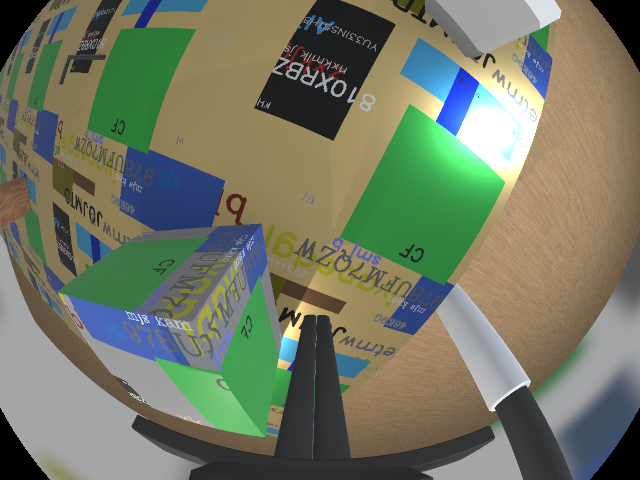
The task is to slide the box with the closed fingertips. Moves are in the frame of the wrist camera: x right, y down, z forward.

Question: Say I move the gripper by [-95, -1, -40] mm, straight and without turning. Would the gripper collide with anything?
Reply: Yes.

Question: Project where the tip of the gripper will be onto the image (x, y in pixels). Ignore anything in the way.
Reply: [118, 322]

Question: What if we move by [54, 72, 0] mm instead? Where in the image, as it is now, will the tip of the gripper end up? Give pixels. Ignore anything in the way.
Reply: [399, 410]

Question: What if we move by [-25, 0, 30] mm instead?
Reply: [279, 301]
